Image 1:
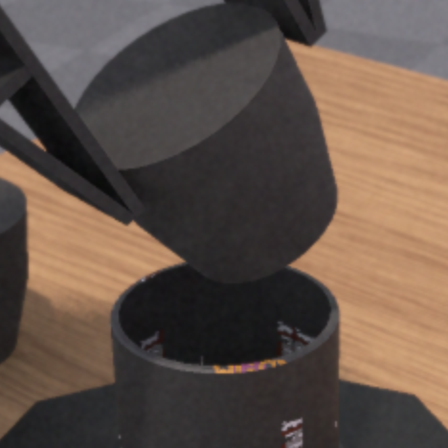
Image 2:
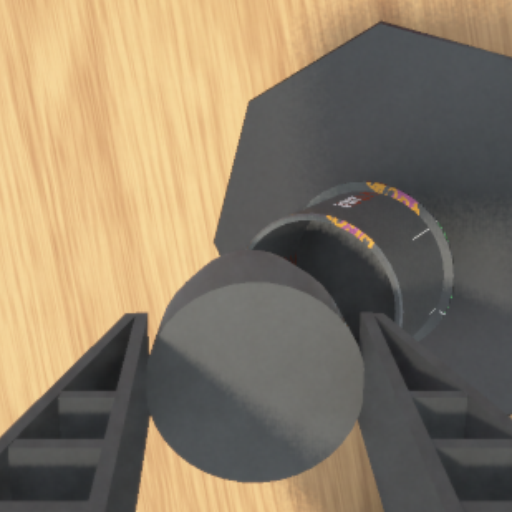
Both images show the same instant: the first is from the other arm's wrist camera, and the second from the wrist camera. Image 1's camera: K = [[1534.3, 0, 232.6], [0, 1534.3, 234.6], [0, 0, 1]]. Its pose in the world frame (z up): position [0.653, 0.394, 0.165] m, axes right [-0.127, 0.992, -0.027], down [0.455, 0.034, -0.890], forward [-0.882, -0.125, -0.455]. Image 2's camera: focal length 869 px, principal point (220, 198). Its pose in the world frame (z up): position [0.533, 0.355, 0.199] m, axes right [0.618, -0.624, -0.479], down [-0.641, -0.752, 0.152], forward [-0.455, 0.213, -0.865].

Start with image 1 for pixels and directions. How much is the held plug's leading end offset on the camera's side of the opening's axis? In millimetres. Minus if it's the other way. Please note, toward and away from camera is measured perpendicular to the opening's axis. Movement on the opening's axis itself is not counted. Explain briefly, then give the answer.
Image 1: leading end at (263, 221), opening at (224, 309)
Image 2: leading end at (249, 313), opening at (314, 302)
Let g be the gap along the axis, d the offset away from image 1's camera, and s the offset to the right in image 1
s ≈ 6.2 mm
In image 1 it looks 12.9 mm out along the axis: 0.87 g + 0.5 d - 0.01 s = 12.9
In image 2 it looks 10.9 mm out along the axis: 0.46 g + 0.86 d + 0.22 s = 10.9
Solving: g = 12.3 mm, d = 4.5 mm
So: -4.5

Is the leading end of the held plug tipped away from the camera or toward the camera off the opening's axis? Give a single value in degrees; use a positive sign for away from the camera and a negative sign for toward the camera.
14

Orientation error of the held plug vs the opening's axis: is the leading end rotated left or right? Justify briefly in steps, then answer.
Leading end at (263, 221)
20 mm back along its center line: (200, 125)
If it were straight, that would be at (261, 96)
The difference has a component of 61.1 px left
At about 7.05 px/mm, that's 61.1 / 7.05 = 8.7 mm
Its tail end leans asin(8.7 / 20) = 26° that way, so its leading end points right
So: right
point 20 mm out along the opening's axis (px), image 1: (220, 189)
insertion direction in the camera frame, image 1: [0.03, 0.89, 0.46]
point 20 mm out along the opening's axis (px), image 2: (268, 332)
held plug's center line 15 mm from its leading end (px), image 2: (251, 348)
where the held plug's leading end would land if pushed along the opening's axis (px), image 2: (277, 296)
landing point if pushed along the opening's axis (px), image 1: (265, 294)

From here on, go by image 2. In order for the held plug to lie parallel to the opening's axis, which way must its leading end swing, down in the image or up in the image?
down

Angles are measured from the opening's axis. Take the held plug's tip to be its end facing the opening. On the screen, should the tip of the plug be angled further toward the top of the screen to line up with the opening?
No
